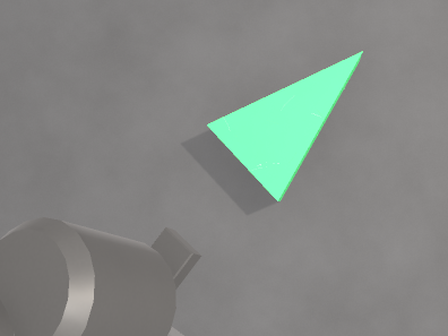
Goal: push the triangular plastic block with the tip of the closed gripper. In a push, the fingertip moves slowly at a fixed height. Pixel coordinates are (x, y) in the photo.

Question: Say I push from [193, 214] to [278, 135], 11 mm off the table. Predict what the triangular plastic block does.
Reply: It slides along with almost no turn.
